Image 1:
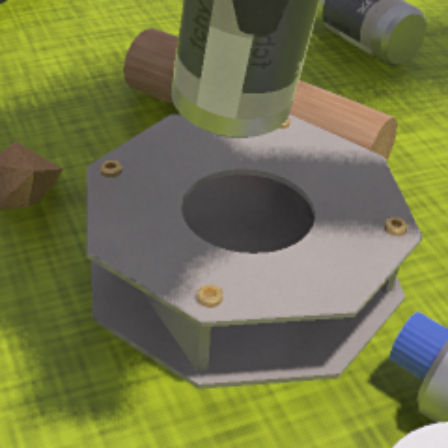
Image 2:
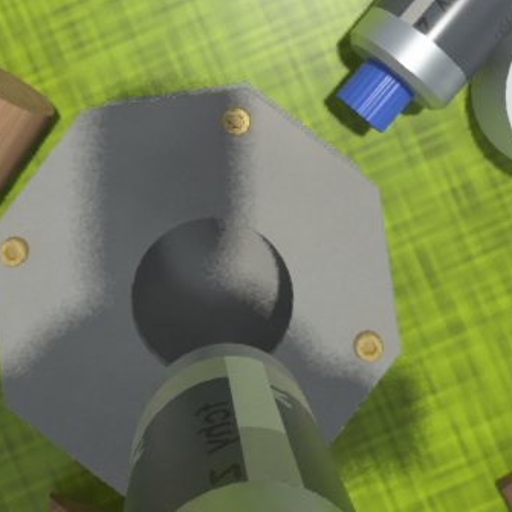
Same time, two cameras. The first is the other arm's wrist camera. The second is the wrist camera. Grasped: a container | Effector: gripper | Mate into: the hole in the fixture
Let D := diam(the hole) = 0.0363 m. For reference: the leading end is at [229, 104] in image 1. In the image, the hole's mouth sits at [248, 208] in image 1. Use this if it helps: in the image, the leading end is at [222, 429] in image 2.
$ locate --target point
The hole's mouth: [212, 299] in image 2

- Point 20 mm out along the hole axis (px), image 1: [254, 147]
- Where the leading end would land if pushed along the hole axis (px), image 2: [230, 331]
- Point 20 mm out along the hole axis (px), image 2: [205, 343]
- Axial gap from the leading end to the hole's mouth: 34.8 mm
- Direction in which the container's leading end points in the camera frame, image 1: [-0.14, 0.60, 0.78]
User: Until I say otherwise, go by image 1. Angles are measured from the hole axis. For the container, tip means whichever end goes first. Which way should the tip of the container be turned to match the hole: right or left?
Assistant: Right
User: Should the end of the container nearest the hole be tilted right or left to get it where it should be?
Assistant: right
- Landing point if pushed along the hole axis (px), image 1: [222, 216]
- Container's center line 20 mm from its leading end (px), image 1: [243, 35]
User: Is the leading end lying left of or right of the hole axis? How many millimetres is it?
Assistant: Left, 6.8 mm
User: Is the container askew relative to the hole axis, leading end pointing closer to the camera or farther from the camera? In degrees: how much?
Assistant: Farther, 6.6°
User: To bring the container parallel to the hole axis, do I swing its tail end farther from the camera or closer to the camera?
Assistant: Farther
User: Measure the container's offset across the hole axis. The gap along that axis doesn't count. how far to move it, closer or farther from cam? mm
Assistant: farther, 4.4 mm
